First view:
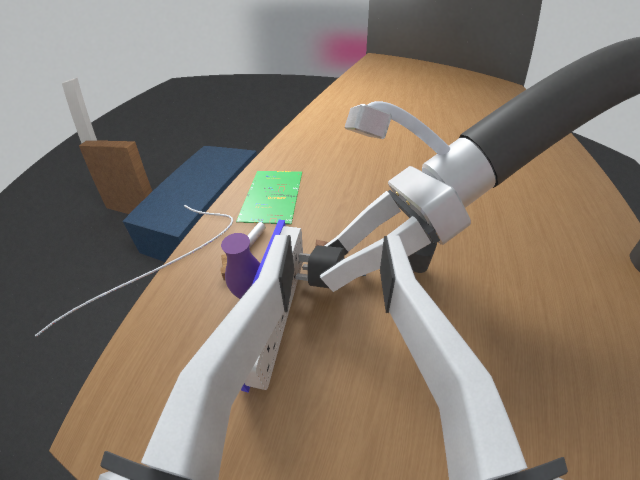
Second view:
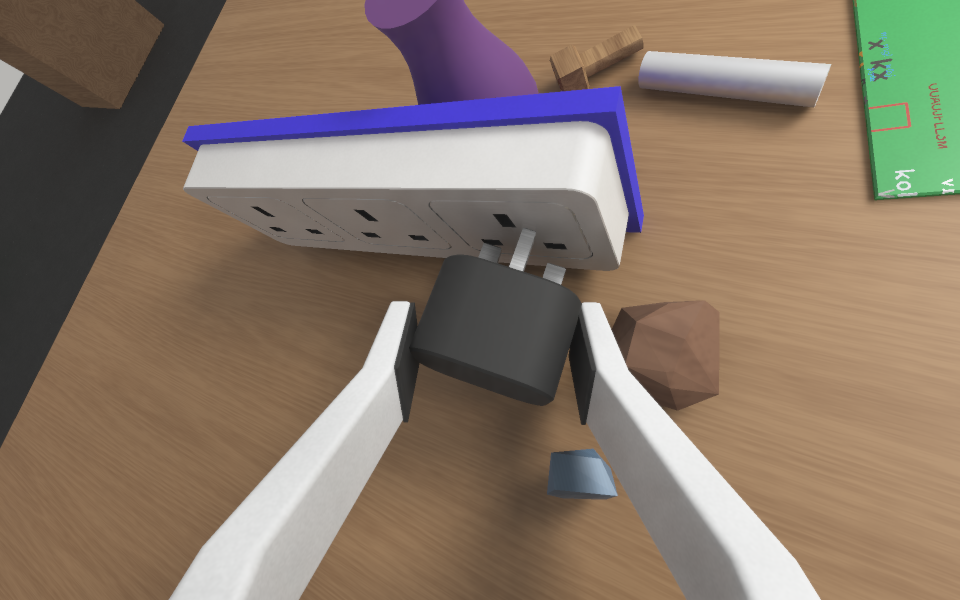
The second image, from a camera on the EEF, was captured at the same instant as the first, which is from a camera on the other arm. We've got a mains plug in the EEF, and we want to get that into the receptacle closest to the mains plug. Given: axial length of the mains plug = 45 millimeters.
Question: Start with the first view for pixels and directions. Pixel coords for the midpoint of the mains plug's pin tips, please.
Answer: (299, 263)
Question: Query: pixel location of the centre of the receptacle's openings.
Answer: (296, 262)
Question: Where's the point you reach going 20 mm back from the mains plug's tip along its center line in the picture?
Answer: (317, 265)
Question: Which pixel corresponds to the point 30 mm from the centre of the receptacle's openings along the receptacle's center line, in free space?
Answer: (324, 266)
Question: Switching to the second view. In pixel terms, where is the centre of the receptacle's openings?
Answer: (513, 231)
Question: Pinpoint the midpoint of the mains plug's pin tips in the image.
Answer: (526, 245)
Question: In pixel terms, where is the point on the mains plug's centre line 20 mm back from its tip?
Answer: (506, 302)
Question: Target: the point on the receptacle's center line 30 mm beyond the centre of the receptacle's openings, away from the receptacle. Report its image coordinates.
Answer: (491, 325)
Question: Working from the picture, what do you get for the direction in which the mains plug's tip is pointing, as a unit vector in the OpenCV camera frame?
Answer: [0.33, -0.91, 0.27]
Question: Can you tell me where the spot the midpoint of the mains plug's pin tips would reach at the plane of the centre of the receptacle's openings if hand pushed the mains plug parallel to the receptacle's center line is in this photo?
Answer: (528, 238)
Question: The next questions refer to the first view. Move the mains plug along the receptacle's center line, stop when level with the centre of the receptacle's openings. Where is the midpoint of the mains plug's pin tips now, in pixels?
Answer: (297, 263)
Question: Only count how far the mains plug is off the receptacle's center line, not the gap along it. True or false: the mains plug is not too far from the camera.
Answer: False
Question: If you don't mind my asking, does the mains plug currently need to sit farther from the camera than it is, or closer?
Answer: closer
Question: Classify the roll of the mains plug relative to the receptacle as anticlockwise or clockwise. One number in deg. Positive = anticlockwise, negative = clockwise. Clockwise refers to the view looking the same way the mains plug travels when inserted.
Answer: -22
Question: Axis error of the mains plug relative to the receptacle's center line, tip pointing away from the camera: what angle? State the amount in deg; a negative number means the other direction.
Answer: 7
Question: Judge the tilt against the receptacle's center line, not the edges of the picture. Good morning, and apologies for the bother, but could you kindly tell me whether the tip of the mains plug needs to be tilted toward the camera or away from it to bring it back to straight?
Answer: Toward
